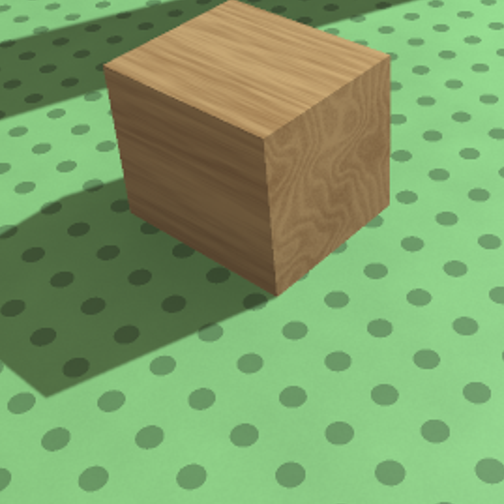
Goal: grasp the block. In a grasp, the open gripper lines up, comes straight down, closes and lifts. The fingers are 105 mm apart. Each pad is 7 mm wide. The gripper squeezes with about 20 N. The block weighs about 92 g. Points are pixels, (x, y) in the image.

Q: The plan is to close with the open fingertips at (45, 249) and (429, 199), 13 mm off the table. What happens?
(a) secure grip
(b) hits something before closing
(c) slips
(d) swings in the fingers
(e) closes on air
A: c
